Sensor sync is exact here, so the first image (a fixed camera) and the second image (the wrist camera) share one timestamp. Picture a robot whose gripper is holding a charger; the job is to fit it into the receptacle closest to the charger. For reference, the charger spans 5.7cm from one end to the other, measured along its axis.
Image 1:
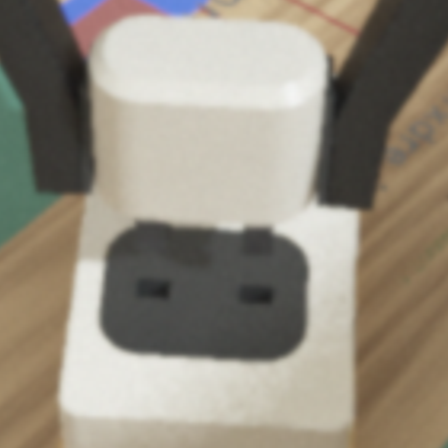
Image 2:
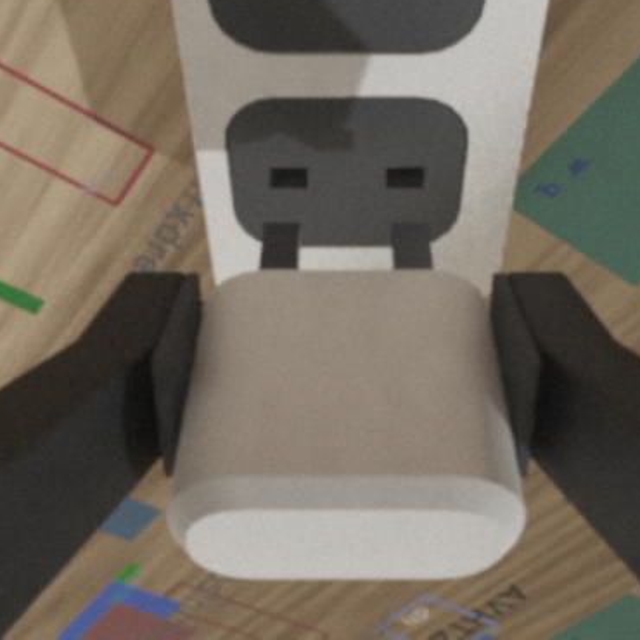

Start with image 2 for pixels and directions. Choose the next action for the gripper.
It's lined up and straight, so slide it straight in.
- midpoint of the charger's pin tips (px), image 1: [204, 246]
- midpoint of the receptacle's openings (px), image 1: [204, 291]
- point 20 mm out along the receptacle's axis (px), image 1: [205, 232]
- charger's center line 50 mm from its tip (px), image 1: [207, 79]
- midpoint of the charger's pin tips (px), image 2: [345, 229]
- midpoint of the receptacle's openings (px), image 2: [346, 178]
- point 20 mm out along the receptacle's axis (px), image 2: [347, 250]
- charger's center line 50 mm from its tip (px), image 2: [345, 490]
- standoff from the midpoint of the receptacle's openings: 15.0 mm
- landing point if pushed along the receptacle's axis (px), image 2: [345, 176]
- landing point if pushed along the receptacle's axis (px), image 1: [203, 290]
